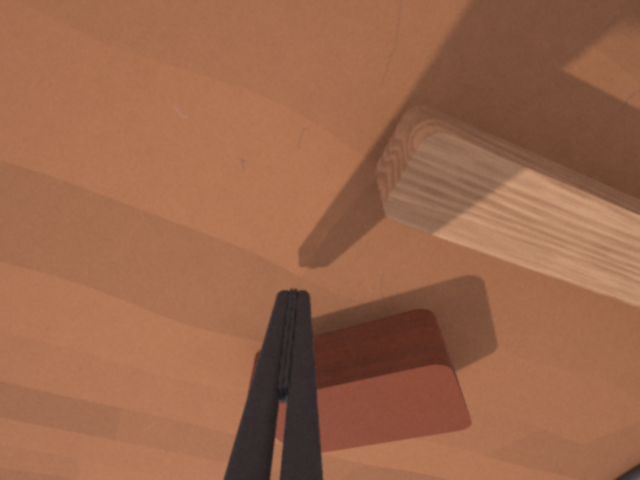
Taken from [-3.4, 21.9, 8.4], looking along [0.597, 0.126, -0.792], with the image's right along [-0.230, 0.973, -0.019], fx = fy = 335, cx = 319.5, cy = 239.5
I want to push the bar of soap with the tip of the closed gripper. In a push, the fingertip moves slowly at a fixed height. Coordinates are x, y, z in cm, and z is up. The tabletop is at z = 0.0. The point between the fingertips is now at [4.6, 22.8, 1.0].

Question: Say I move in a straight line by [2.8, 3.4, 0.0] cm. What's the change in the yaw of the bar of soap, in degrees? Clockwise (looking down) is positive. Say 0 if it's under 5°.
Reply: 15
